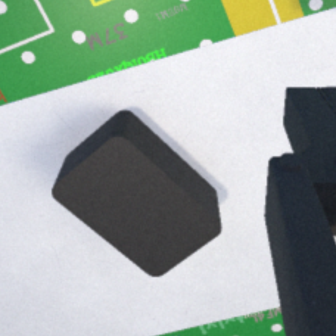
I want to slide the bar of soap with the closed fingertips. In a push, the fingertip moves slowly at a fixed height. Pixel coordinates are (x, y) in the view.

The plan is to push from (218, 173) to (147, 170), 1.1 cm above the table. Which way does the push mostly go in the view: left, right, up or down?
left

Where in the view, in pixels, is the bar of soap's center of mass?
(140, 193)

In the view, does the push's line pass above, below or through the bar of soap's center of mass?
Above it

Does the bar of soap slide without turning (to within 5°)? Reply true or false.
false
